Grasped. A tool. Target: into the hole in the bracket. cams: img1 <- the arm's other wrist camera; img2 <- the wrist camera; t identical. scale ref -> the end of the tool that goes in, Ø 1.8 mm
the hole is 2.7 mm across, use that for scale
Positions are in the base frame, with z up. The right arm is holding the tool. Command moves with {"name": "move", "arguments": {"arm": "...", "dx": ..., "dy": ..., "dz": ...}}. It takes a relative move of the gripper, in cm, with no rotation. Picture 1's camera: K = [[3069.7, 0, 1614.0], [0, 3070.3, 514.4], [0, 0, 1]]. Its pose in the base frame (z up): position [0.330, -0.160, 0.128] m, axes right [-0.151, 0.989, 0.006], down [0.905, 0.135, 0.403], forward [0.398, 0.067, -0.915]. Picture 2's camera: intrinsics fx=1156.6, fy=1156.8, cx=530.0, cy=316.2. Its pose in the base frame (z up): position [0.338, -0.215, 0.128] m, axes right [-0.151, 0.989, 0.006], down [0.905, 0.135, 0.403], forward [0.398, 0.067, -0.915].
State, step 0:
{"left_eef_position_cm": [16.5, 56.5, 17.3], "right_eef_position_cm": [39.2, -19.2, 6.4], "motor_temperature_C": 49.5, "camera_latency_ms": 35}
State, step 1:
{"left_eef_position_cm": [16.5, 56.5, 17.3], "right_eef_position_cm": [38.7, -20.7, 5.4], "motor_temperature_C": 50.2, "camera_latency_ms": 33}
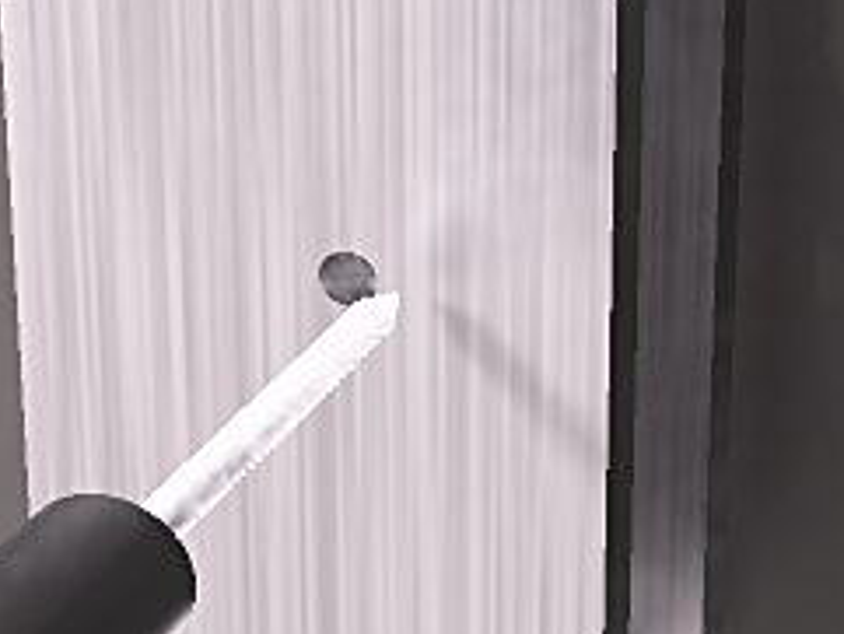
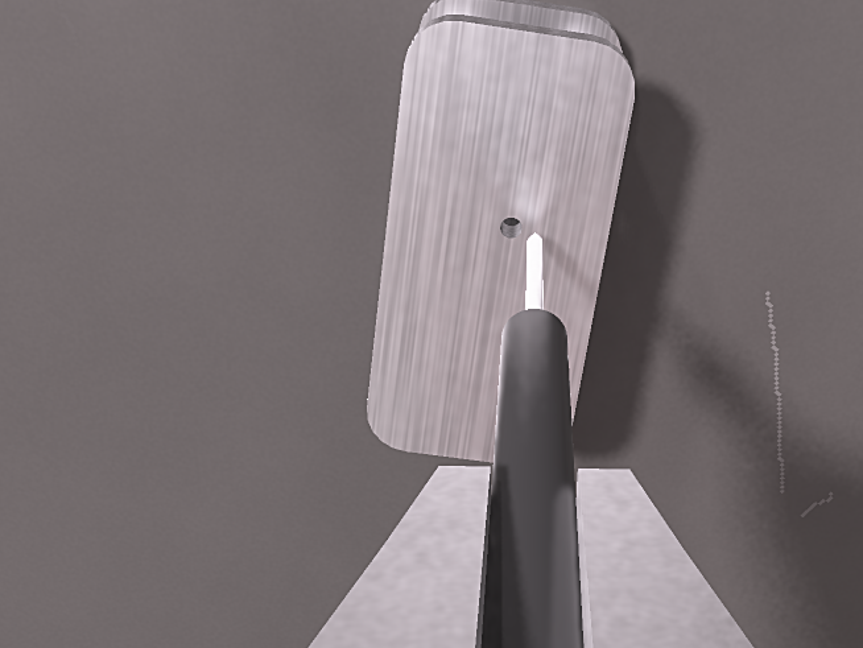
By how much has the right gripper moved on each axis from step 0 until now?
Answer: [-0.5, -1.5, -1.0]

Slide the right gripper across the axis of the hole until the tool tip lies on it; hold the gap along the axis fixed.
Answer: {"name": "move", "arguments": {"arm": "right", "dx": 0.0, "dy": -0.3, "dz": 0.0}}
